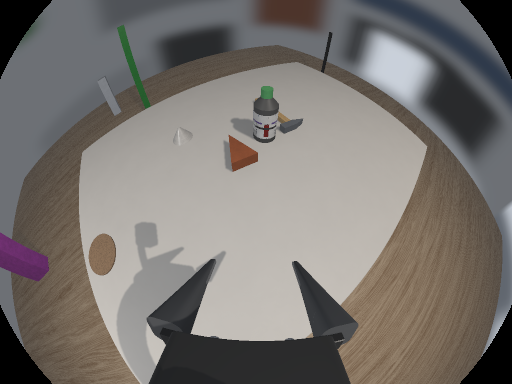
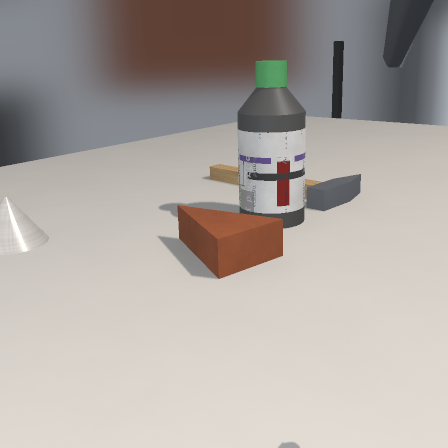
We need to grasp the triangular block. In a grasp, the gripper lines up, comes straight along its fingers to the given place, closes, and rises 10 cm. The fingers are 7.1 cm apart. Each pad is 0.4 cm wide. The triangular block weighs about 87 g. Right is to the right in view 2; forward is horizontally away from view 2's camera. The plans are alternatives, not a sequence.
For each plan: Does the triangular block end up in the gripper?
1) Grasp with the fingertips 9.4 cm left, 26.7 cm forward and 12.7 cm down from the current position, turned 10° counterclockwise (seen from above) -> No
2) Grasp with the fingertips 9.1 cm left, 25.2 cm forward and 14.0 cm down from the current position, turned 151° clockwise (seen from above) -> Yes
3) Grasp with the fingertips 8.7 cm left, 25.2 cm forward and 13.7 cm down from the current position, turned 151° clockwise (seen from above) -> Yes
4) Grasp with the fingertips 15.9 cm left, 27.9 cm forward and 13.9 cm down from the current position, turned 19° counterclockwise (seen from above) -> No
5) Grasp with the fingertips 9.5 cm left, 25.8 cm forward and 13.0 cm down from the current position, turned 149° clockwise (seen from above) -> Yes
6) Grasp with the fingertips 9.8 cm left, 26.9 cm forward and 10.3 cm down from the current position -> No
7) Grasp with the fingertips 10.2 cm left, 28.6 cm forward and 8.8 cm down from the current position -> No
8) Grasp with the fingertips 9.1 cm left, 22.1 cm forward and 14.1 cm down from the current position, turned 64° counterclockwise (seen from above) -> No
